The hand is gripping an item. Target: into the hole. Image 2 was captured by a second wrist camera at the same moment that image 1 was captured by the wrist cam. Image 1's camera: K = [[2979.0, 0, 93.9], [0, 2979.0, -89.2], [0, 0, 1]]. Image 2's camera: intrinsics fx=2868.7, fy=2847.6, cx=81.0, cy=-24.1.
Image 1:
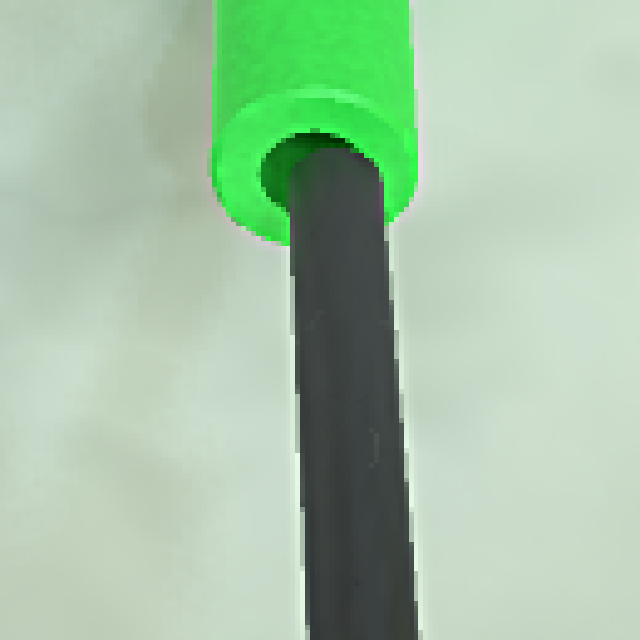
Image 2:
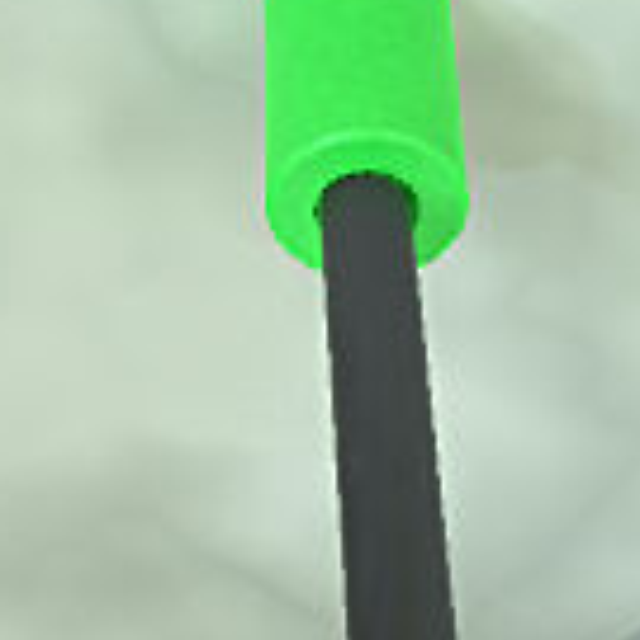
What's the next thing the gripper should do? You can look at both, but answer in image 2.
Shift the item 1.2 mm away from the viewer. Then slide it straight in.
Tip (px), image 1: [335, 183]
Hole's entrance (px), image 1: [314, 174]
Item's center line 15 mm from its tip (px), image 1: [348, 391]
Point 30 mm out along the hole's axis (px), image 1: [321, 614]
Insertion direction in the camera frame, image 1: [0.05, -0.56, 0.82]
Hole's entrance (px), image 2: [367, 210]
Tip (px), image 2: [365, 211]
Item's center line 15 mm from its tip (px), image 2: [382, 408]
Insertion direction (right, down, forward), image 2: [0.05, -0.59, 0.80]
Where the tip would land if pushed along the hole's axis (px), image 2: [364, 194]
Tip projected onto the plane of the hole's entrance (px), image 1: [334, 166]
